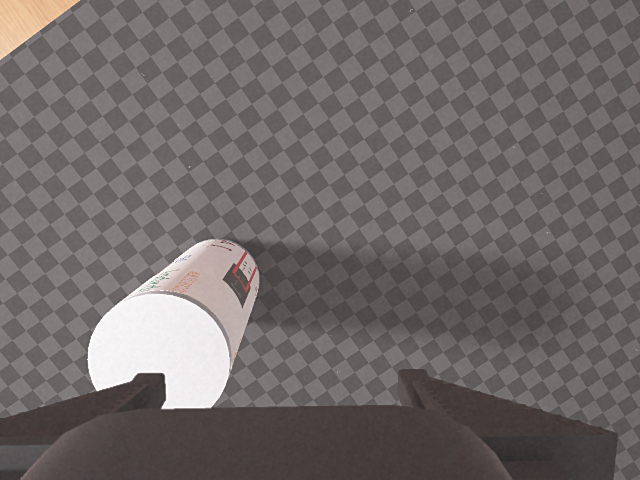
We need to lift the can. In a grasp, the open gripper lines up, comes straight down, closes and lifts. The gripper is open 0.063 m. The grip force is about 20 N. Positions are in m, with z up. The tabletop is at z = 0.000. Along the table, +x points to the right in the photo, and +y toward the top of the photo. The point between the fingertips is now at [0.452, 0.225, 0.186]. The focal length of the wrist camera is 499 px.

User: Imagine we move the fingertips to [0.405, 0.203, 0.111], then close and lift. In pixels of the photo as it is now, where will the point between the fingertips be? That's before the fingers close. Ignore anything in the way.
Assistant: [178, 355]

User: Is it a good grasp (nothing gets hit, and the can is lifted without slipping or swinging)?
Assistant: Yes.

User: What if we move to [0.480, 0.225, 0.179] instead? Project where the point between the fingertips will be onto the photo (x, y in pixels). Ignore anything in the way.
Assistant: [378, 372]

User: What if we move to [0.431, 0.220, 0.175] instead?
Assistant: [211, 383]

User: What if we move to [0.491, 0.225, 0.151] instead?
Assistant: [398, 338]

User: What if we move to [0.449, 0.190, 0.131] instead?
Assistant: [280, 406]
